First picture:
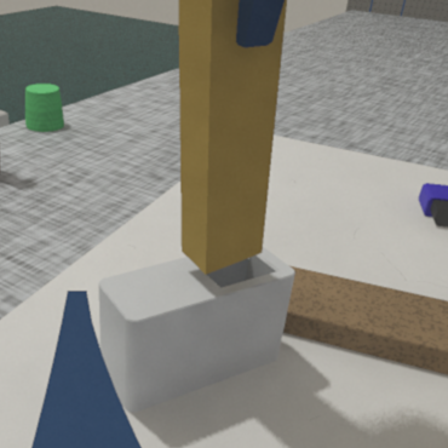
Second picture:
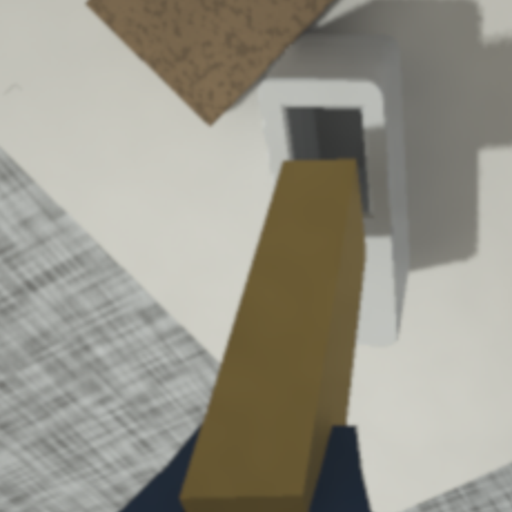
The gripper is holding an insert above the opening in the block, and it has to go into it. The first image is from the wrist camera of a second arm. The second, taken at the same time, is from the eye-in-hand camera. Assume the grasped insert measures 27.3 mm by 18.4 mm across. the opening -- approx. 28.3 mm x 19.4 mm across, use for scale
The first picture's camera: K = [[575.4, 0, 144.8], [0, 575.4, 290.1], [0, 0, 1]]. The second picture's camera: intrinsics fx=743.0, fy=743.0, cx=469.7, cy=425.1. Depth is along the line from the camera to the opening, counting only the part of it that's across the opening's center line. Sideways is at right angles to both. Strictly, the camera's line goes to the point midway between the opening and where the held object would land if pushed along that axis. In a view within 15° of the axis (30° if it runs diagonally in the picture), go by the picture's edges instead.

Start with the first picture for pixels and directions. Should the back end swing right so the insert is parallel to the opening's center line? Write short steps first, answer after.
Tip at (221,251)
50 mm back along its center line: (226,137)
If it were straight, that would be at (235,132)
The difference has a component of 7.9 px left
At about 2.81 px/mm, that's 7.9 / 2.81 = 2.8 mm
Its back end leans asin(2.8 / 50) = 3° that way, so its tip points right
Final answer: Yes
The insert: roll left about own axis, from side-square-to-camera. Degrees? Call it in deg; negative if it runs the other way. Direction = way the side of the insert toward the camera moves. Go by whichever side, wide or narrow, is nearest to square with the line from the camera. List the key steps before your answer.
Across its tip, its midline runs from (193,262) to (248,241)
Square to the camera, that would run from (188,250) to (255,253)
So it's rolled about 35° right
Final answer: -35
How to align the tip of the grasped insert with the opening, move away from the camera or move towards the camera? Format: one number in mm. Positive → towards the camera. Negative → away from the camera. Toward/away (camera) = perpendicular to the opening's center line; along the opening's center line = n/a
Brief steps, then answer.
The first picture: tip at (221,251), opening at (236,266)
The second picture: tip at (326,208), opening at (329,163)
Let g be the gap along the axis, d the offset away from the first picture's camera, and s the offset to the right in the first picture
s ≈ -6.9 mm
In the first picture it looks 5.1 mm out along the axis: 0.85 g + 0.52 d + 0.01 s = 5.1
In the second picture it looks 3.9 mm across the axis (right is positive): -0.98 d + 0.17 s = 3.9
Solving: g = 9.2 mm, d = -5.2 mm
Final answer: -5.2
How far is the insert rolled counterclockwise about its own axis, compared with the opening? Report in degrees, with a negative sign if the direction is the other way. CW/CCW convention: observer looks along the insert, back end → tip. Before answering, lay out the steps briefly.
Across its tip, its midline runs from (193,262) to (248,241)
Matched to the opening, that would run from (192,262) to (248,241)
So it's rolled about 1° counterclockwise
Final answer: 1
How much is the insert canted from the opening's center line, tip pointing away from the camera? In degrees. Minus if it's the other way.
6
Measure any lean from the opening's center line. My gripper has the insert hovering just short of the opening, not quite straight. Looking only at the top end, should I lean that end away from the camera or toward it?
Away from the camera.
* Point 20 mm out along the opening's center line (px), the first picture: (242,224)
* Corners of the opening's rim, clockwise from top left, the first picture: (196,262), (250,248), (277,269), (221,286)
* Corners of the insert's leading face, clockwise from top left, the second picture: (282,160), (356,159), (366,252), (300,253)
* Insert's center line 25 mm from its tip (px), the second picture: (316,262)
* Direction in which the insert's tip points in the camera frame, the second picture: [-0.03, -0.72, 0.70]
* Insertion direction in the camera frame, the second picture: [0.01, -0.64, 0.77]
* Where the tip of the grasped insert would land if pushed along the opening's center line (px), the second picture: (332,195)
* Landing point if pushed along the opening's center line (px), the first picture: (219,270)
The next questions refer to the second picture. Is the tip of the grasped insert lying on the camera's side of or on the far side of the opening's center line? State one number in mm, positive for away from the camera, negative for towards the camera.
7.8
